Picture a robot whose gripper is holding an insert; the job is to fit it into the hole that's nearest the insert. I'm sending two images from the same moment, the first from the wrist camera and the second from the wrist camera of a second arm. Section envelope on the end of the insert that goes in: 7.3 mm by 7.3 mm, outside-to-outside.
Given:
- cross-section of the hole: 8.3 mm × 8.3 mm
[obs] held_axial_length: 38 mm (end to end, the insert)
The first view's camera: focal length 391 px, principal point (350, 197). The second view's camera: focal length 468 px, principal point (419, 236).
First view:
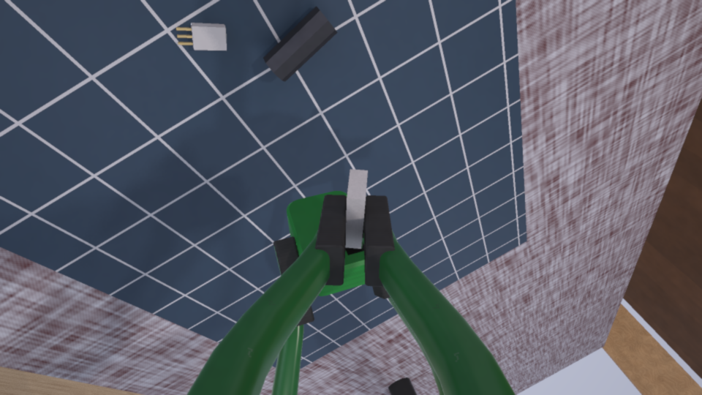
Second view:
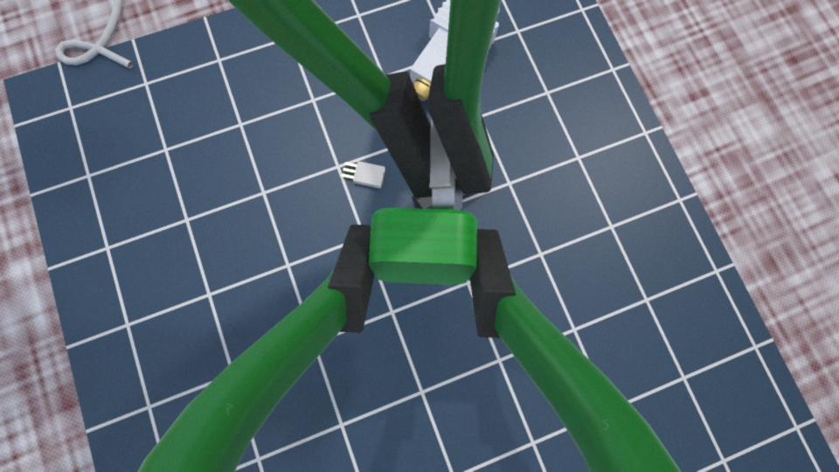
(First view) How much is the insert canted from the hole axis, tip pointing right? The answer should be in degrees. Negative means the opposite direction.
-1.4

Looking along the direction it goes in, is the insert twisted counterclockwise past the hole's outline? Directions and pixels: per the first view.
No.

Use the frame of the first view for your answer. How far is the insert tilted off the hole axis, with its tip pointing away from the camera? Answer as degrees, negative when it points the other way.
7.1

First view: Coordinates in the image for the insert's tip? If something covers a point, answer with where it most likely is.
(354, 242)

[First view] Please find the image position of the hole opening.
(354, 245)

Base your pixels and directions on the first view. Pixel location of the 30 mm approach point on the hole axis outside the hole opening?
(354, 194)

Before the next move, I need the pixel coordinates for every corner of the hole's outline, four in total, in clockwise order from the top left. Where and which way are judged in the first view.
(341, 240), (359, 236), (366, 250), (348, 255)

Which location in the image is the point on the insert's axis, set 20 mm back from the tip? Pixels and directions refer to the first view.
(355, 214)

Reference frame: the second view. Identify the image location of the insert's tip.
(447, 210)

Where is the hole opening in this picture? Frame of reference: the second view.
(447, 217)

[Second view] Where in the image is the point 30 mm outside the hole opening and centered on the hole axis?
(449, 127)

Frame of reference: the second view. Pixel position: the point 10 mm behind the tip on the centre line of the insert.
(447, 178)

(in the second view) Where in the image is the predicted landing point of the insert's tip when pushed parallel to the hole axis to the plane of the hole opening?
(447, 217)

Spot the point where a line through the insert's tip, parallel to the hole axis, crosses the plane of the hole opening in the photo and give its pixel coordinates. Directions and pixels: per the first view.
(354, 245)

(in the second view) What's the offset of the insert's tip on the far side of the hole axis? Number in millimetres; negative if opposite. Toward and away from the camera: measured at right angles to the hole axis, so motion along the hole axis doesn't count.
0
